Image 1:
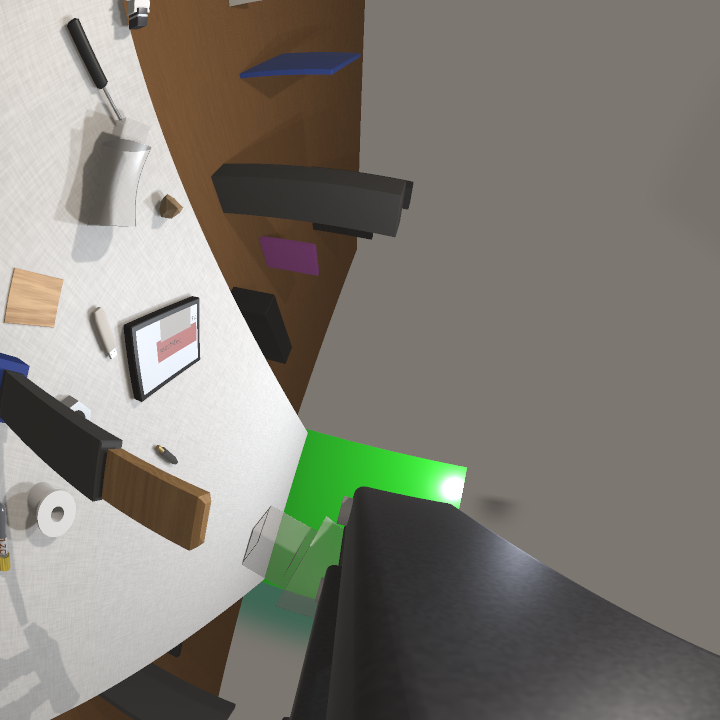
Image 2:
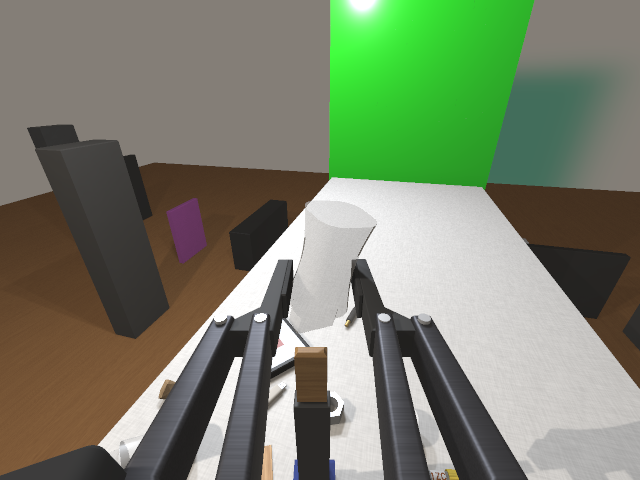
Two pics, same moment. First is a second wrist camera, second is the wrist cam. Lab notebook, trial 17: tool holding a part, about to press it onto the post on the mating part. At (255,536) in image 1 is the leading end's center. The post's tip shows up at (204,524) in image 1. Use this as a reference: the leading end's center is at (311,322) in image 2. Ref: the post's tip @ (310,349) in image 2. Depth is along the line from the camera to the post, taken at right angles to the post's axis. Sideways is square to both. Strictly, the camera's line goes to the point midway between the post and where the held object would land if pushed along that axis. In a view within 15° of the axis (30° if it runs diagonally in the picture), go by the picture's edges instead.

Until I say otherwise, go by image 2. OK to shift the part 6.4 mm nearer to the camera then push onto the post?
No. Swing the part's back end 12.8° to the left, pivoting on its leading end. Turn it 28.8° clockwise, as seen from its back end. Then make that move, and guide it straight on.
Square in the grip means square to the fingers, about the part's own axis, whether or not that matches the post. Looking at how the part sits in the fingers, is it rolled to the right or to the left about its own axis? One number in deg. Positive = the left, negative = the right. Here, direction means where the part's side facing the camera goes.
-28.8
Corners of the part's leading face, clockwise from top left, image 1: (271,504), (258,542), (241,565), (252,528)
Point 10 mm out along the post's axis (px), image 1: (232,536)
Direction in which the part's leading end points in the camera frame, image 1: [-0.89, -0.44, 0.13]
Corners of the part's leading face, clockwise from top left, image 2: (288,319), (323,311), (333,325), (297,334)
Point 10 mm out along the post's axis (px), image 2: (310,337)
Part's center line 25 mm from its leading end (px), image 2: (320,288)
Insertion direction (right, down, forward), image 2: [0.01, 0.89, 0.45]
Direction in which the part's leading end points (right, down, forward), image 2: [-0.22, 0.87, 0.45]
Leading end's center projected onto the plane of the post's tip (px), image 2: (311,341)
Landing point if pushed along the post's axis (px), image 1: (213,519)
